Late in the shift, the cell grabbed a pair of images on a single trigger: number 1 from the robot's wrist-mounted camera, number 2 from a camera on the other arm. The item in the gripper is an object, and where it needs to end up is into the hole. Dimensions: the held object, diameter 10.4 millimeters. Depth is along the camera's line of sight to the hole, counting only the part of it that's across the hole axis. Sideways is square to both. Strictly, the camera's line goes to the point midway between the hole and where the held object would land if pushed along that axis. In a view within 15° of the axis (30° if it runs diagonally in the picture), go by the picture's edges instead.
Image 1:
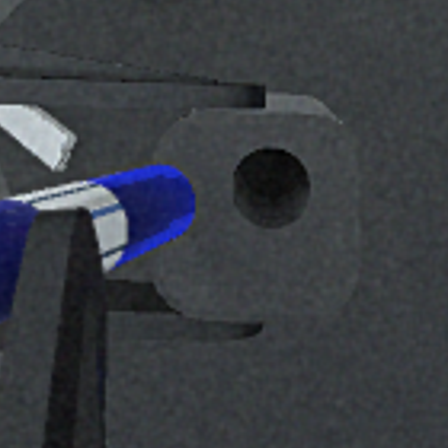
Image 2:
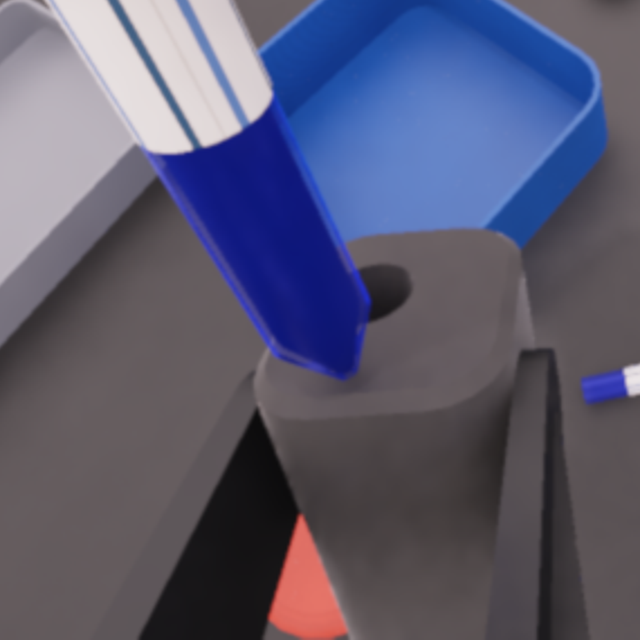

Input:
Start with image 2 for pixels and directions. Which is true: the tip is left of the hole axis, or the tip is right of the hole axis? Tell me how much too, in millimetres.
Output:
left, 4.6 mm

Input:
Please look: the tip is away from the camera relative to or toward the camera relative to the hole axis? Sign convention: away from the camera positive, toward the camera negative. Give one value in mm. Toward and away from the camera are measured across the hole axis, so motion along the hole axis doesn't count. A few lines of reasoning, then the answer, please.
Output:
Tip at (346, 369), hole at (367, 293)
Gap along the axis ≈ 0.6 mm
Pushed straight in, it lands at (347, 373)
Its miss has a component of 67.9 px toward the camera
Scale that way ≈ 5.31 px/mm
Offset = 67.9 / 5.31 = 12.8 mm
So: -12.8

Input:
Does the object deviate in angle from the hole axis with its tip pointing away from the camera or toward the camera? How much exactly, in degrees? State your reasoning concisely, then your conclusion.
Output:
If it were straight, the object would be seen about 49° from end-on
It's seen about 39° from end-on
Its back end leans 49 - 39 = 10° toward the camera, so its tip points away from the camera
So: away, 10°

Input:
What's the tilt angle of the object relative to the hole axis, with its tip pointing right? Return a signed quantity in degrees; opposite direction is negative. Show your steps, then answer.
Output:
Tip at (346, 369)
30 mm back along its center line: (240, 174)
If it were straight, that would be at (273, 133)
The difference has a component of 39.9 px left
At about 12.21 px/mm, that's 39.9 / 12.21 = 3.3 mm
Its back end leans asin(3.3 / 30) = 6° that way, so its tip points right
So: +6
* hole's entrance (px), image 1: (271, 187)
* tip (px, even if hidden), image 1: (179, 195)
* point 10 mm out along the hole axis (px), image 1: (270, 197)
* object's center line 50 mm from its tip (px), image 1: (36, 246)
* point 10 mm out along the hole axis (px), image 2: (350, 229)
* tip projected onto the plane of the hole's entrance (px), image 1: (179, 195)

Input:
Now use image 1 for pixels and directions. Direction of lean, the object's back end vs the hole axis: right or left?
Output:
left

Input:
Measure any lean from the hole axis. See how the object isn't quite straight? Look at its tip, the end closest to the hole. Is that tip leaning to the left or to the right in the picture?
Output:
Right
